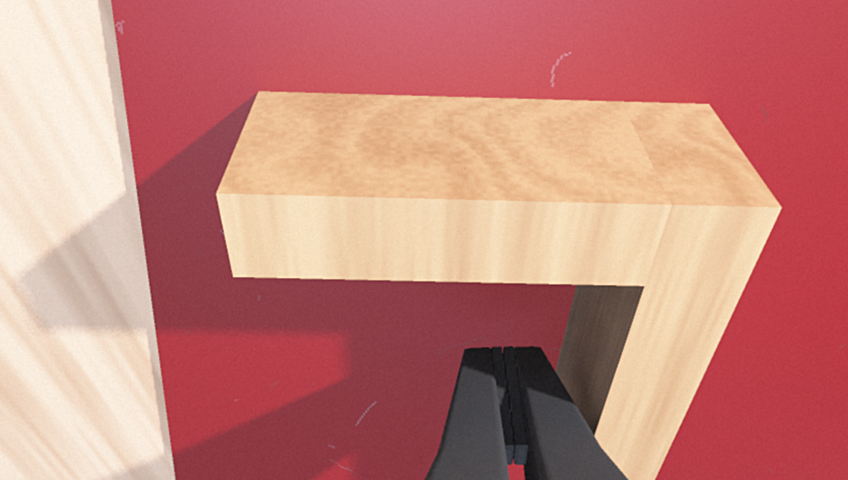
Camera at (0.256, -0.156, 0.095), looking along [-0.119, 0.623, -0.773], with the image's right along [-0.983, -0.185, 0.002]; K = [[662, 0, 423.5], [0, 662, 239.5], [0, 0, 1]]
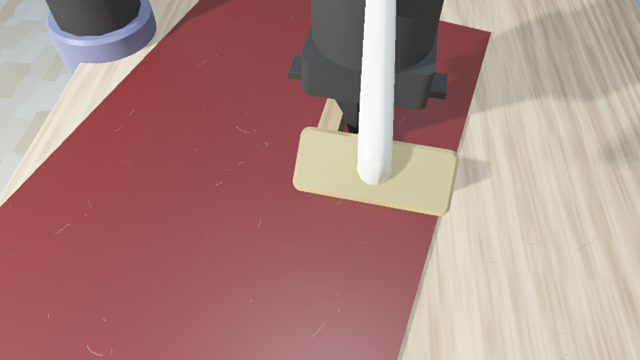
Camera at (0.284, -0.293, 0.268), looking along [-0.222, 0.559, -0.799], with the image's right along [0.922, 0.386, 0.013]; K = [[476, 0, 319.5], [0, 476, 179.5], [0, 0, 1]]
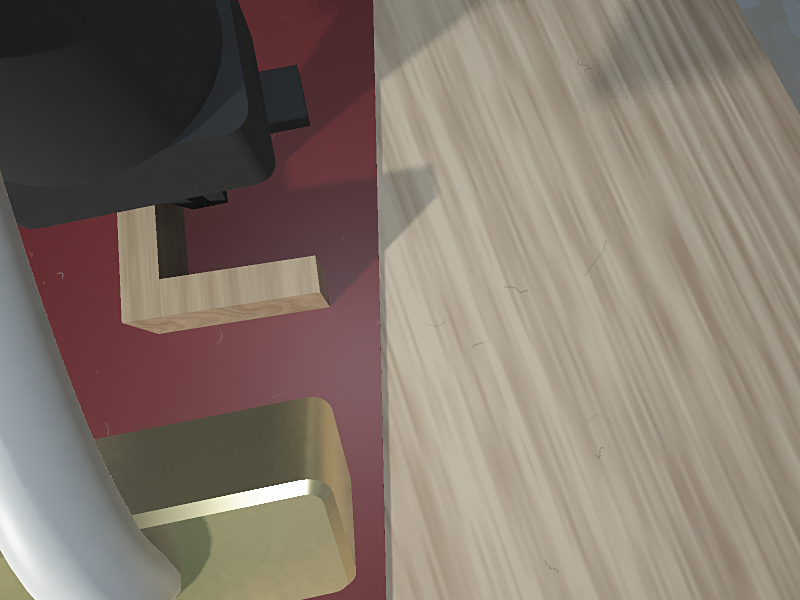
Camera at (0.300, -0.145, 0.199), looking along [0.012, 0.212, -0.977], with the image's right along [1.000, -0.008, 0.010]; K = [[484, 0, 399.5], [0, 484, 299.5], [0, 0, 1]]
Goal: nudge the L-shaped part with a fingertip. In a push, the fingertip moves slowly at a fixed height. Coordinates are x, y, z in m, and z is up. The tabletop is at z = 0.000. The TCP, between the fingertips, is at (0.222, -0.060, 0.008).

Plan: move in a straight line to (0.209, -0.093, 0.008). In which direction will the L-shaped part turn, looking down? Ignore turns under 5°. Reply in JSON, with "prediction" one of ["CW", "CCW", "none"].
{"prediction": "CCW"}

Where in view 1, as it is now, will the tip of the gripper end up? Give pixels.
(628, 239)

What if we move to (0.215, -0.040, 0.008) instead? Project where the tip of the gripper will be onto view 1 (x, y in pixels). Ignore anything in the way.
(511, 419)
